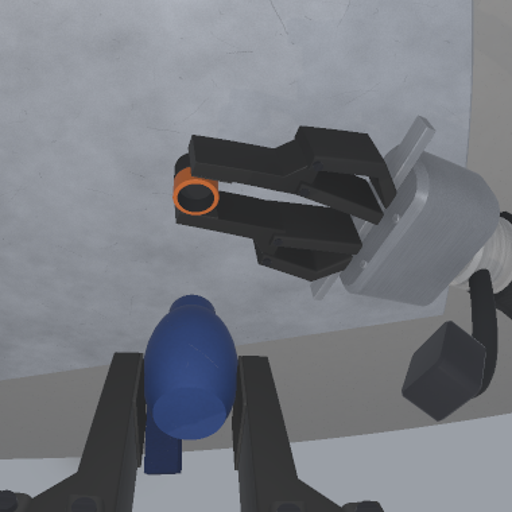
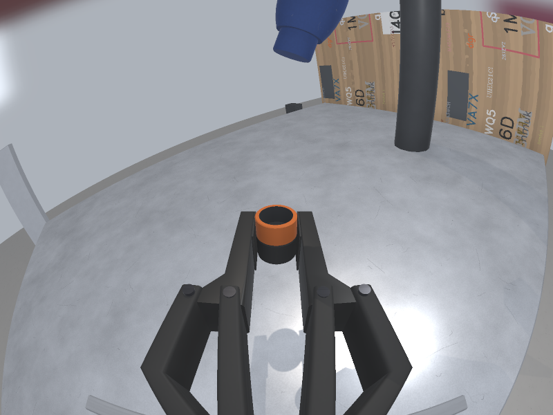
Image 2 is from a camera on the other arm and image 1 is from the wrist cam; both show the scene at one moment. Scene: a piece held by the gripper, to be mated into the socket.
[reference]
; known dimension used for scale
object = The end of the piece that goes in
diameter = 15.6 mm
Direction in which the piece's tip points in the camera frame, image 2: [-0.32, 0.85, 0.41]

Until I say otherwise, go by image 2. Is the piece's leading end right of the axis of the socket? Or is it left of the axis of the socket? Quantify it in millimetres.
Right, 7.4 mm

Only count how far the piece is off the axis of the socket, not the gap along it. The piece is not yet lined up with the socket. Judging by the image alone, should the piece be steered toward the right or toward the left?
Toward the left
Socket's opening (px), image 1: (195,198)
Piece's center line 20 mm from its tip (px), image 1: (191,349)
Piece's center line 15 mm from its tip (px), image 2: (303,23)
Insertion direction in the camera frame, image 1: [0.02, -0.83, 0.55]
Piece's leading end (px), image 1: (192,314)

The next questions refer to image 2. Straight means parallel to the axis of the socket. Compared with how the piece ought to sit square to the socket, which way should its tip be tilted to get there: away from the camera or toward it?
Away from the camera

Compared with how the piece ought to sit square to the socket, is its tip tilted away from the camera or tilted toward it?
Toward it
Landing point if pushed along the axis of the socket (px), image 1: (193,184)
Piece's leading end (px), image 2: (291,56)
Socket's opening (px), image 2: (276,215)

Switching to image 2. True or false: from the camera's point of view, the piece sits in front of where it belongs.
False
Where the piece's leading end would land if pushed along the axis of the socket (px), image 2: (291,211)
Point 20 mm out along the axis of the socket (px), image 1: (195,228)
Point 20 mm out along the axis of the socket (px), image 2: (275,177)
